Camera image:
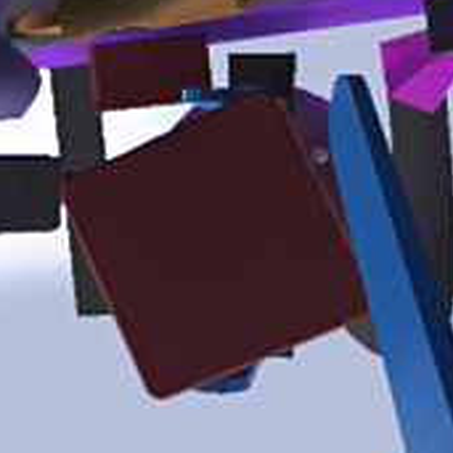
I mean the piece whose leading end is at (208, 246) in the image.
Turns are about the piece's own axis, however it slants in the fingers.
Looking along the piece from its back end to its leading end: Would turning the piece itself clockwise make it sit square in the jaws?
No

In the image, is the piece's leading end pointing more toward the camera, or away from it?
Toward

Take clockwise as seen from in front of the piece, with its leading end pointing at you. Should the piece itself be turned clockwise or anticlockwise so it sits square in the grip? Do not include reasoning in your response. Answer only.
Clockwise
